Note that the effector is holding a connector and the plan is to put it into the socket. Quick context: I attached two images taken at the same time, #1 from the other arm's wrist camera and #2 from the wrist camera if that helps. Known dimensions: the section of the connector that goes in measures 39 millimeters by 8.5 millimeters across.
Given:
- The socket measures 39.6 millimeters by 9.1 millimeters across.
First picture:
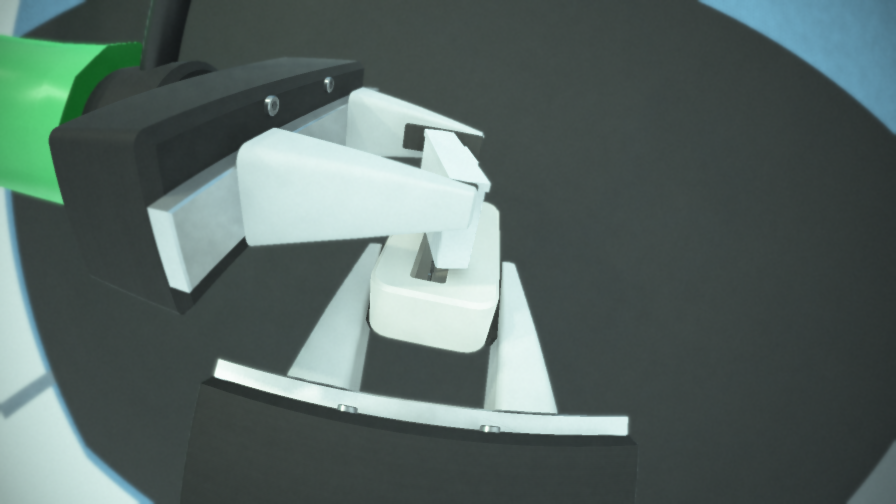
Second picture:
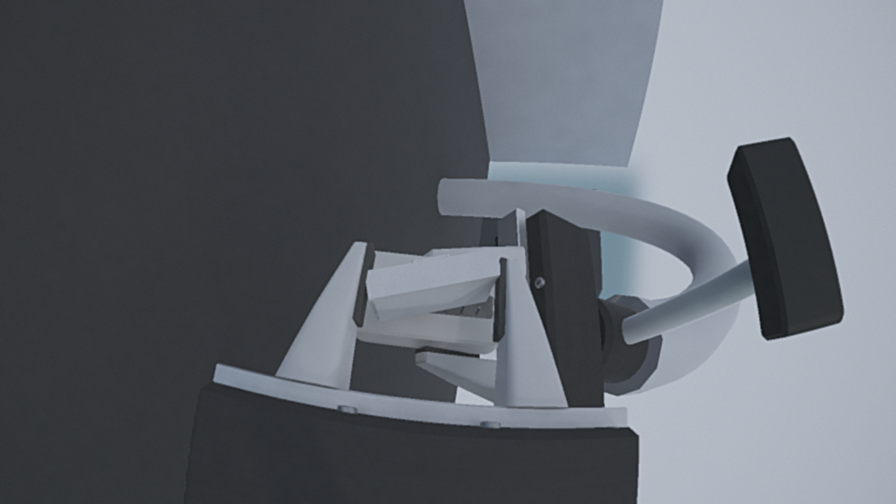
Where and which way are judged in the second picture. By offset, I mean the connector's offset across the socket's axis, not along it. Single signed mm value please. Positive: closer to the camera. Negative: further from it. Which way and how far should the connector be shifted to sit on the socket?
-0.7

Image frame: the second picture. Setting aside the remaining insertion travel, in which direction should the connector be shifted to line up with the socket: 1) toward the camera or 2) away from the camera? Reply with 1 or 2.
2

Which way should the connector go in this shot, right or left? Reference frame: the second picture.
It should go right.

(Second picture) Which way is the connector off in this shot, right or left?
It's off to the left.

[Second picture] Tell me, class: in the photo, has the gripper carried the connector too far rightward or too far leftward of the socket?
It has carried it too far leftward.

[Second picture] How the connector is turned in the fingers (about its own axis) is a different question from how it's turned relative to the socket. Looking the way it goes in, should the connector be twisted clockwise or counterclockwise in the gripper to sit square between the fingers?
It should be twisted clockwise in the gripper.

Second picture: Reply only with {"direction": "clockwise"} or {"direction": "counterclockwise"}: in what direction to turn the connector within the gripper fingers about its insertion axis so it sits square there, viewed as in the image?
{"direction": "clockwise"}

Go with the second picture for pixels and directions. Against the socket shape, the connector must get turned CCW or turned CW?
CW

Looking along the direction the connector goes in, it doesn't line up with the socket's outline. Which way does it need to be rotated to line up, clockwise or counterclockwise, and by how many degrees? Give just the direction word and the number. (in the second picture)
clockwise 18

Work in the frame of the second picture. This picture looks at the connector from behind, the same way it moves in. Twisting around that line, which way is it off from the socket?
Counterclockwise.
